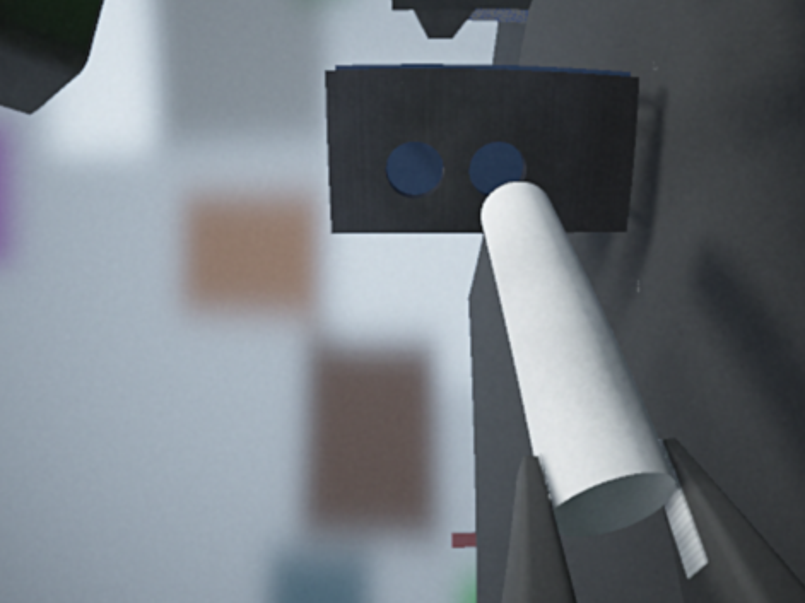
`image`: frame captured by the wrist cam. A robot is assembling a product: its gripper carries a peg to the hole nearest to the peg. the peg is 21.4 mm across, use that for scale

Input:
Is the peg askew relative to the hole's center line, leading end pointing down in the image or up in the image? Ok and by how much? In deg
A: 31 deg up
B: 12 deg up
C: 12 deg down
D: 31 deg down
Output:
B

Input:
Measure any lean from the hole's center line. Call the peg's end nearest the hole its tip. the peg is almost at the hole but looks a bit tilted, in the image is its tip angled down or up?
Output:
its tip is angled up.

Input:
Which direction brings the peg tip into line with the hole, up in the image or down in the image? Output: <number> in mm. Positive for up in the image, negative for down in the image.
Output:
5.4

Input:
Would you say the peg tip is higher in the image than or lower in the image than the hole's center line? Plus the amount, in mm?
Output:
Lower, 5.4 mm

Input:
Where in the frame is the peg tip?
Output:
[516, 214]

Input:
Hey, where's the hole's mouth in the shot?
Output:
[498, 170]

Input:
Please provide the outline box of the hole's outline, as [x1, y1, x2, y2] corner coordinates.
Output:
[469, 142, 526, 198]

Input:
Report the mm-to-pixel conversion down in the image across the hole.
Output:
2.6

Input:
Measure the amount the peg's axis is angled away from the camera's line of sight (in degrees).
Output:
31 deg

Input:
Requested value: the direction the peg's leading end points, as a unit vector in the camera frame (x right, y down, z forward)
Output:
[0.00, -0.47, 0.88]

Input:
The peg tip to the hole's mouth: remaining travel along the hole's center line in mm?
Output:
Hard to tell when looking along the axis: roughly 36 to 56 mm. A side view would settle it.

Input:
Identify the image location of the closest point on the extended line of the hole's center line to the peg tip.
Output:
[518, 197]

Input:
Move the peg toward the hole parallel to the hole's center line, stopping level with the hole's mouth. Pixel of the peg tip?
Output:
[496, 184]
